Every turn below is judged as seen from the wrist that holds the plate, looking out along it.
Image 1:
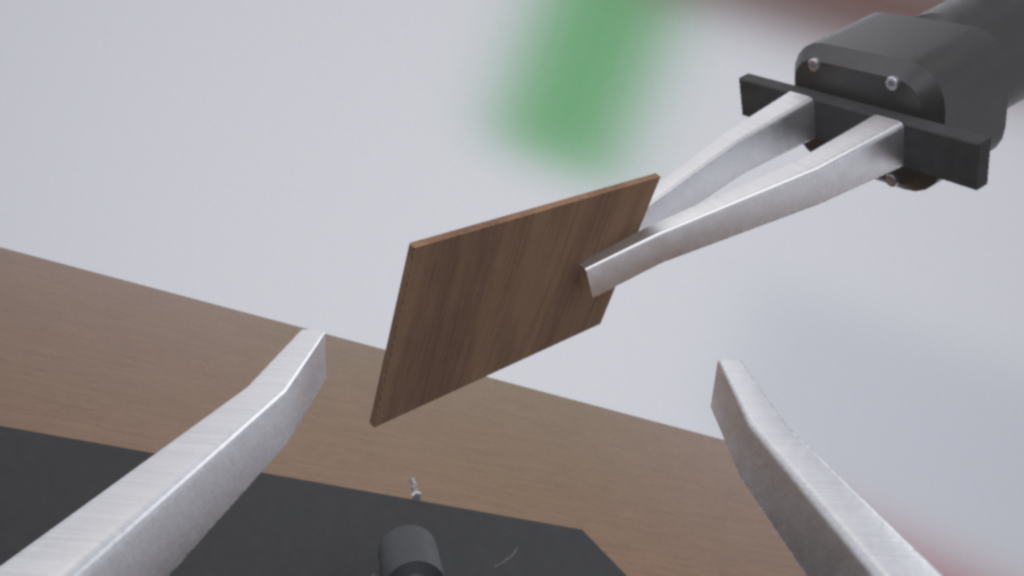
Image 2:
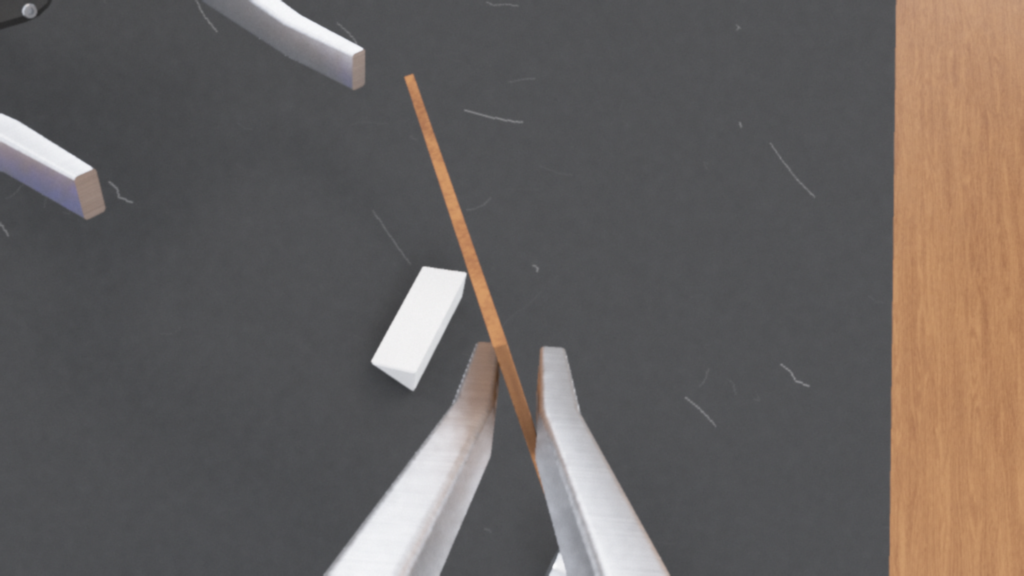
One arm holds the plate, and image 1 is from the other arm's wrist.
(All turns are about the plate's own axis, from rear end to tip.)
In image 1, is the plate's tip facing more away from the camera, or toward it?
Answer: toward
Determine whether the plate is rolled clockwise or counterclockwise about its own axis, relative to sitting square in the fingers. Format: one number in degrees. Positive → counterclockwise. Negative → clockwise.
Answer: 16
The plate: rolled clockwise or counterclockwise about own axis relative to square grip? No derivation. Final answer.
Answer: counterclockwise
